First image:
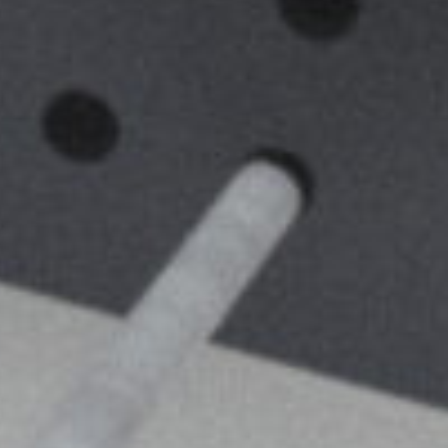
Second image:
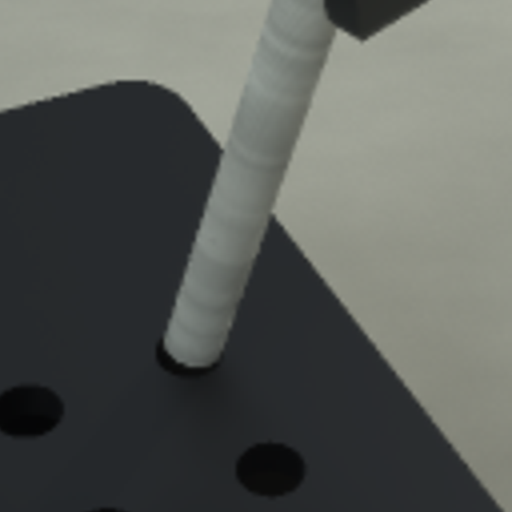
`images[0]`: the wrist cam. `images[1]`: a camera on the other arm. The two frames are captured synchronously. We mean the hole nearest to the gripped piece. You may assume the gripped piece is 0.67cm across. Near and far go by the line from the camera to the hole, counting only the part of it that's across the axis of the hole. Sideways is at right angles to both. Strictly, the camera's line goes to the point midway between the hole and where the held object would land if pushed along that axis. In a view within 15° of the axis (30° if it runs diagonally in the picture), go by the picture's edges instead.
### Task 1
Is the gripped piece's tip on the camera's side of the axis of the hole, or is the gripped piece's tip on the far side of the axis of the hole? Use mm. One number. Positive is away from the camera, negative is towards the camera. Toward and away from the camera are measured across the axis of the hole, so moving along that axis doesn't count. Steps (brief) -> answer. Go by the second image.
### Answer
The second image: tip at (192,346), hole at (189,352)
The first image: tip at (268,191), hole at (276,184)
Let g be the gap along the axis, d the offset away from the second image's camera, and s the offset to the right in the second image
s ≈ 0.4 mm
In the second image it looks 0.7 mm out along the axis: 0.67 g + 0.75 d = 0.7
In the first image it looks -0.4 mm across the axis (right is positive): 0.96 d - 0.27 s = -0.4
Solving: g = 1.4 mm, d = -0.3 mm
=> -0.3

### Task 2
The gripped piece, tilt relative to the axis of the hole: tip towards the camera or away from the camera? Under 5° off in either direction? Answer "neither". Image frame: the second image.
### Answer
neither

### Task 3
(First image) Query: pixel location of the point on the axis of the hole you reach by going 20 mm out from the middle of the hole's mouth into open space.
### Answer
(228,282)

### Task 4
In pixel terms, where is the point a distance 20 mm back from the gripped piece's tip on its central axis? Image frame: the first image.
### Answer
(183,306)

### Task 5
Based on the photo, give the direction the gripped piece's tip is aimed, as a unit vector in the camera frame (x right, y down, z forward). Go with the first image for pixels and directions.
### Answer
[0.26, -0.55, 0.79]

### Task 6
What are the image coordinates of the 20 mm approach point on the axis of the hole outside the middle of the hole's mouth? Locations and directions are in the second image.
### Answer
(189,229)

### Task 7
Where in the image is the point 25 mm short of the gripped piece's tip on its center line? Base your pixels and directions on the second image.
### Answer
(241,202)

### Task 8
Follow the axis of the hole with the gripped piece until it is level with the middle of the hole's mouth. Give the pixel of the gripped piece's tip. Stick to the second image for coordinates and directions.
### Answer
(192,354)

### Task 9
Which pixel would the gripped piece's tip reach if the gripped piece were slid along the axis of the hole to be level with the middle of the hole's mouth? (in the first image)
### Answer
(271,184)
